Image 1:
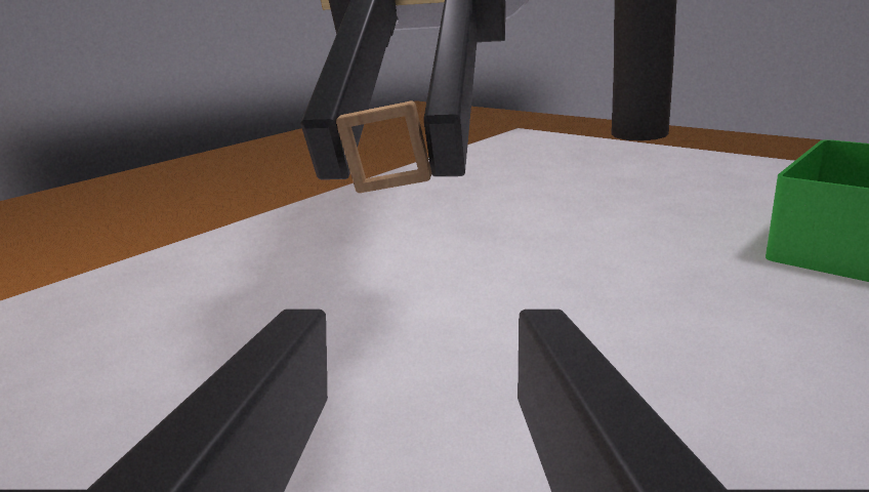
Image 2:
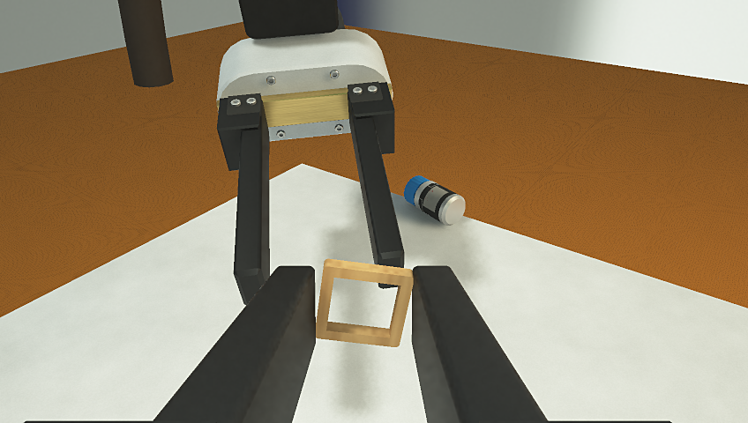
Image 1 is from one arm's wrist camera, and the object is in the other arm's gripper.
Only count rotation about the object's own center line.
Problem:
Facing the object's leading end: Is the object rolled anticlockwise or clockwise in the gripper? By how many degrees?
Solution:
anticlockwise, 9 degrees
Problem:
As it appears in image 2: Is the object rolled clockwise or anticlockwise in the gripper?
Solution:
clockwise
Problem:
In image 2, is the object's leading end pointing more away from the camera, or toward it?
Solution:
away
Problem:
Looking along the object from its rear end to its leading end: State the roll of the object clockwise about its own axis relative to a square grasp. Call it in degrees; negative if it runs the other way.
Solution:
9
